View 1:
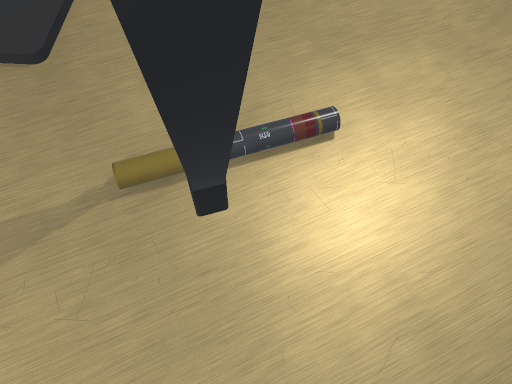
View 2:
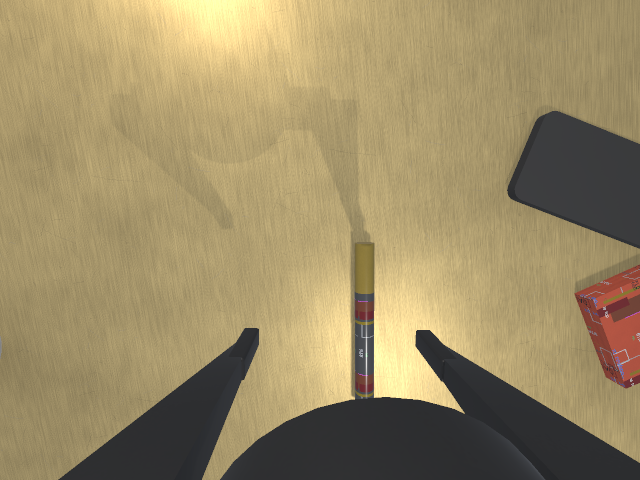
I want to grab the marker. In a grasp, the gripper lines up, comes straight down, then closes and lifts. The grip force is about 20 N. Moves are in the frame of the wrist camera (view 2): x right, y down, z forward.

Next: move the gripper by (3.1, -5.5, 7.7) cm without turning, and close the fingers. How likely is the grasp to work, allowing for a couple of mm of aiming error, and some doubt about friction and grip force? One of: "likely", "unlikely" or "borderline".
borderline

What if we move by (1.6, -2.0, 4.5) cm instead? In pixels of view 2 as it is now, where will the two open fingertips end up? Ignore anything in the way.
(295, 286) and (416, 288)

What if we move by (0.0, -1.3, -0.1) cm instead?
(258, 313) and (415, 315)

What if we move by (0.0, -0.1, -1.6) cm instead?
(252, 345) and (425, 347)

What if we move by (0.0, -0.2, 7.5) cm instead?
(278, 303) and (384, 304)

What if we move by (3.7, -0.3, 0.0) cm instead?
(326, 331) and (482, 332)

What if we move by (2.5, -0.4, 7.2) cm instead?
(309, 301) and (416, 302)

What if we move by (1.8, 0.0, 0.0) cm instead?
(292, 336) and (448, 338)

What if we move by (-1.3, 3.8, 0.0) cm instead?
(236, 406) and (392, 407)
